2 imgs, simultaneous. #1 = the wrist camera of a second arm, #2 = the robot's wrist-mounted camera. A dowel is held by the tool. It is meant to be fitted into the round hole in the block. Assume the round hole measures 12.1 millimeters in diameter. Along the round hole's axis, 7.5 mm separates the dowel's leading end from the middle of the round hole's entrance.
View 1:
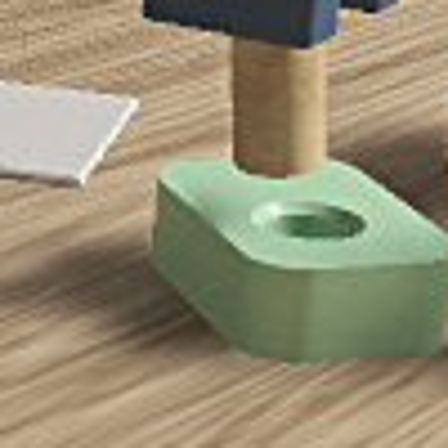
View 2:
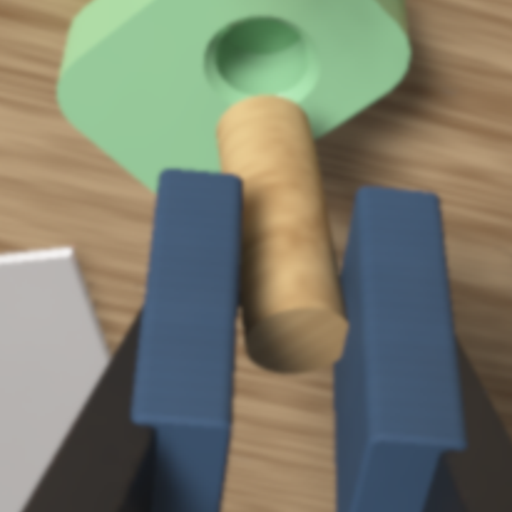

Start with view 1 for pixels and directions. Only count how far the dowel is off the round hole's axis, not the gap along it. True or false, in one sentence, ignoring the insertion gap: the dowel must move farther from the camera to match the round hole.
False, it must not move farther from the camera.
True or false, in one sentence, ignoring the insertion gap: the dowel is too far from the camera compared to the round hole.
True, it is too far from the camera.
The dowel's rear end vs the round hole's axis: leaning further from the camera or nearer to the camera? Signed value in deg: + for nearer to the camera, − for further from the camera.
+6
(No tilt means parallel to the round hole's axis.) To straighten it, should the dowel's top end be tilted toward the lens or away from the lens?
Away from the lens, 6 degrees.
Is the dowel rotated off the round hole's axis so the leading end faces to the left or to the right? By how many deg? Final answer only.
7° right
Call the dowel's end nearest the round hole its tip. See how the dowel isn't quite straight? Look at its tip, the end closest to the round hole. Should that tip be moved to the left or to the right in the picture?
Left
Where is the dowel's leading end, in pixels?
(279, 159)
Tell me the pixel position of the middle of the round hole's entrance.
(309, 220)
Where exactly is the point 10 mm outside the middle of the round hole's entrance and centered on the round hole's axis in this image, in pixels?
(317, 146)
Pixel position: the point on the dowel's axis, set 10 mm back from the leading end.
(278, 87)
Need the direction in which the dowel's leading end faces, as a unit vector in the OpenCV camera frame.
[0.08, 0.88, 0.47]
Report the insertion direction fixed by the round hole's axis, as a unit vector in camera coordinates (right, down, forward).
[-0.05, 0.92, 0.39]
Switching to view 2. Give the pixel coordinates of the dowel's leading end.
(263, 130)
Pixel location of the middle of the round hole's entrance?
(261, 65)
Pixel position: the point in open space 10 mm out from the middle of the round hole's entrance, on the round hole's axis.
(260, 112)
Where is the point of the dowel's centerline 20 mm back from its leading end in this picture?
(282, 247)
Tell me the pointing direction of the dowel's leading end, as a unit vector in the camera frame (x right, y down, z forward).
[-0.11, -0.75, 0.66]
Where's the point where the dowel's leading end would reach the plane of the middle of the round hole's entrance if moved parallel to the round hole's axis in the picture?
(264, 95)
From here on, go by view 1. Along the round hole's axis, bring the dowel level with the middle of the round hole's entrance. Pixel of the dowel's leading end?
(273, 214)
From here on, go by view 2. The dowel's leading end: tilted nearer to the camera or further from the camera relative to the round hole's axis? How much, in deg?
5° nearer
